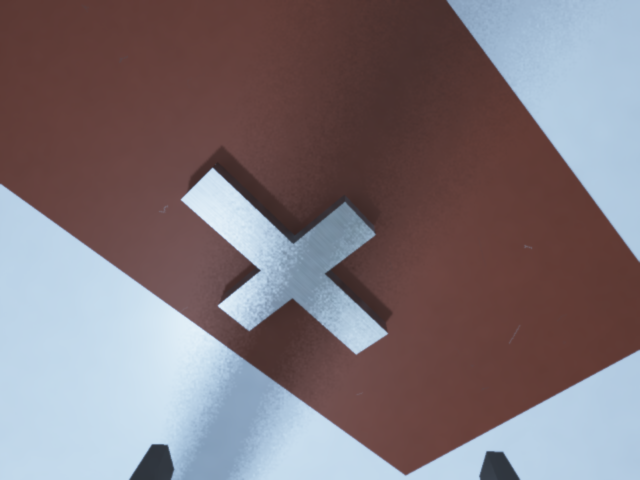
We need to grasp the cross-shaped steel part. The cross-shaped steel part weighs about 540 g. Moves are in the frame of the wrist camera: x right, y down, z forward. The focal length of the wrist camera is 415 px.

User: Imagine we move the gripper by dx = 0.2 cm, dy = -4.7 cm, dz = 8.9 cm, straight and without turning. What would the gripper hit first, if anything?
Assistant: Nothing

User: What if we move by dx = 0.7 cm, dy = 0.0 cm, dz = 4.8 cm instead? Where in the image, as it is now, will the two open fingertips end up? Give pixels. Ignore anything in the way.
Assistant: (234, 392) and (452, 396)

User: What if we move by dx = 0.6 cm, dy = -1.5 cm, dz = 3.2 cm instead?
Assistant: (221, 364) and (463, 368)

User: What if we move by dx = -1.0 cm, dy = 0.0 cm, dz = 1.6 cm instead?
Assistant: (158, 429) and (430, 435)

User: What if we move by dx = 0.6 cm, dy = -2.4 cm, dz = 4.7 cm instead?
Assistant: (229, 330) and (449, 333)
